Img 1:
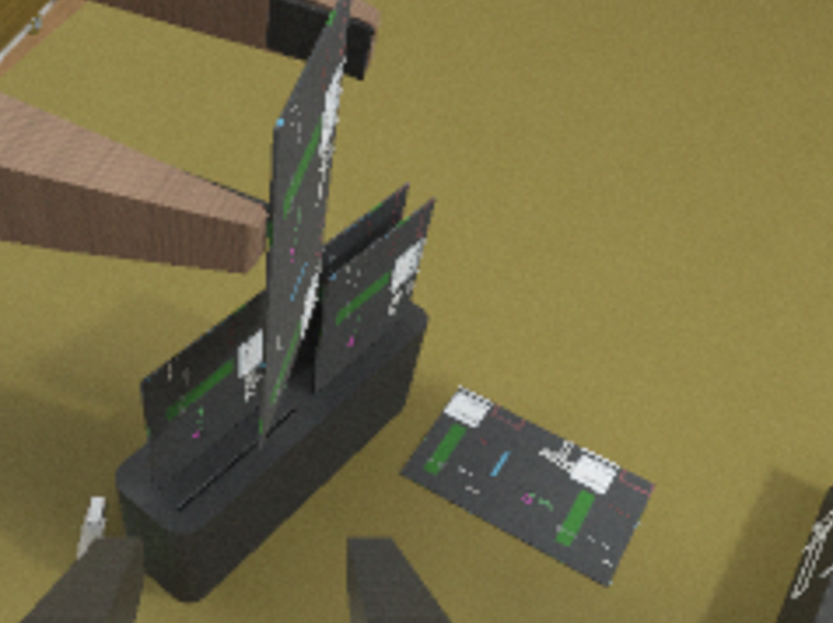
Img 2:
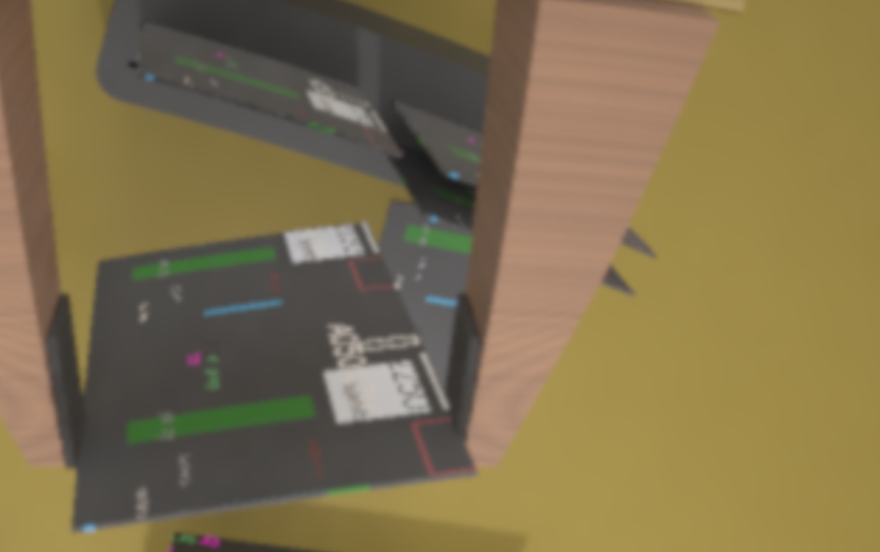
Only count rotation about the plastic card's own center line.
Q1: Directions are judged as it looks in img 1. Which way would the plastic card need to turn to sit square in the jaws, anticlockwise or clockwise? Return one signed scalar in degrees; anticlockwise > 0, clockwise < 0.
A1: -6
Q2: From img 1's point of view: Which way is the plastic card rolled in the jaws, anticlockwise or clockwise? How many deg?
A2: 6° anticlockwise
